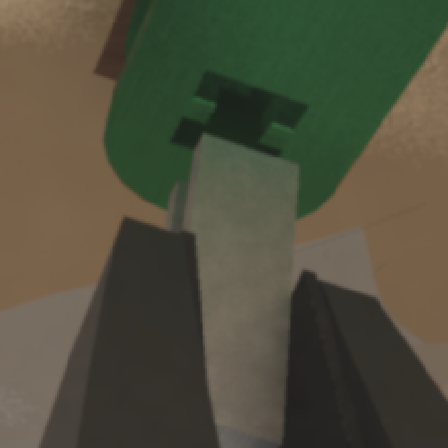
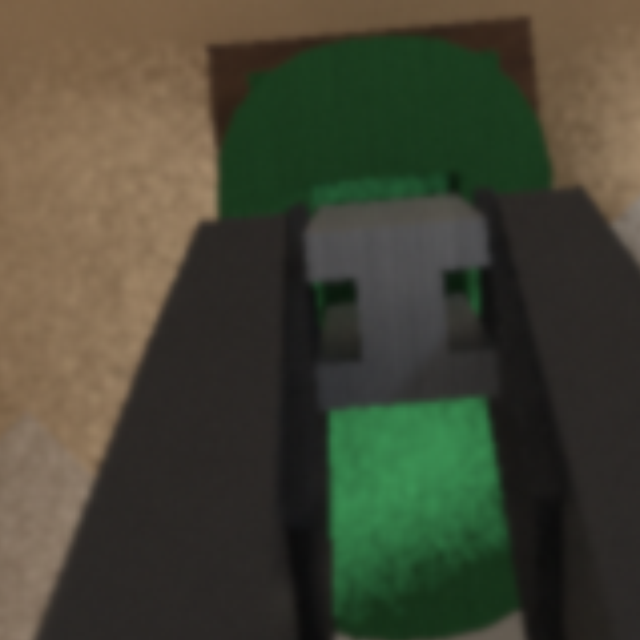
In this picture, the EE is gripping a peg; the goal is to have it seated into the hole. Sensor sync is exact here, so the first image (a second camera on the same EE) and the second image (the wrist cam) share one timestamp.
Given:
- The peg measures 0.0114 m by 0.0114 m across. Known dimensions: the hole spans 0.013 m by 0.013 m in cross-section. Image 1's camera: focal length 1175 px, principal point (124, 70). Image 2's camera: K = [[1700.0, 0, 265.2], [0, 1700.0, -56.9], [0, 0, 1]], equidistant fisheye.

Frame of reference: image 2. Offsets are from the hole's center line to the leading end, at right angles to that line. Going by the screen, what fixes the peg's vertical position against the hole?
Bring it higher
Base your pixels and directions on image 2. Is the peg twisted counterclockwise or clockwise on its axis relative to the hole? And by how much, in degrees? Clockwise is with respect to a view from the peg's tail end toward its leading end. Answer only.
0°
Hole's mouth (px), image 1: (238, 124)
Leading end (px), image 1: (233, 180)
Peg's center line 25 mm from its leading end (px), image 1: (211, 367)
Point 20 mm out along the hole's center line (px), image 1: (222, 254)
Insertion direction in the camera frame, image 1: [0.15, -0.67, 0.73]
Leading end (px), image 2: (393, 268)
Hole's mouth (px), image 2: (390, 250)
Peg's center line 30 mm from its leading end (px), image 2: (400, 307)
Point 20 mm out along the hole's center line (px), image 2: (395, 271)
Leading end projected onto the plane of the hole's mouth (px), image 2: (391, 258)
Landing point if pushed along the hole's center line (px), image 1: (240, 121)
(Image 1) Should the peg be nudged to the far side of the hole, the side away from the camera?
Yes
